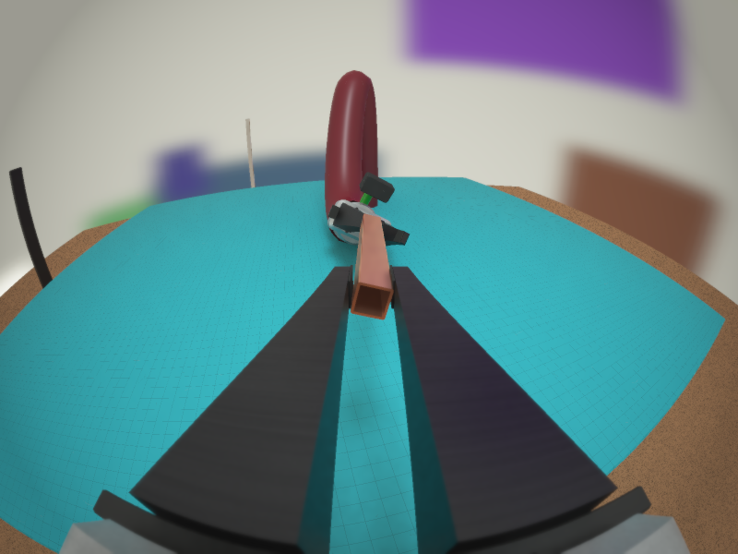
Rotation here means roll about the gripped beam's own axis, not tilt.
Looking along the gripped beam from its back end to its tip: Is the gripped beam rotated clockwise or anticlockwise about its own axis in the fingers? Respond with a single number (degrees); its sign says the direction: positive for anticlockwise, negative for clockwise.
-14
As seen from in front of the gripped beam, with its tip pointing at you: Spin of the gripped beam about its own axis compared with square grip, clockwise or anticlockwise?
anticlockwise
